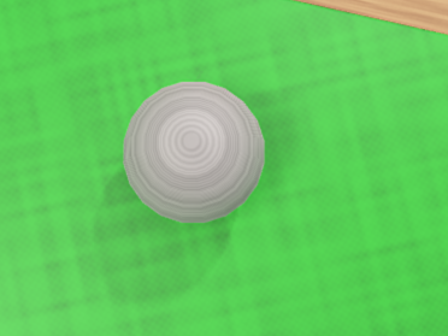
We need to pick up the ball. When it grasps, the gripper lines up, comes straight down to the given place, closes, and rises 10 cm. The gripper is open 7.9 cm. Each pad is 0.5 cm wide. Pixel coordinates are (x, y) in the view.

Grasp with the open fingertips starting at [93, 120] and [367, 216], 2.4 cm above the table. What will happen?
It's held firmly, and lifts cleanly.
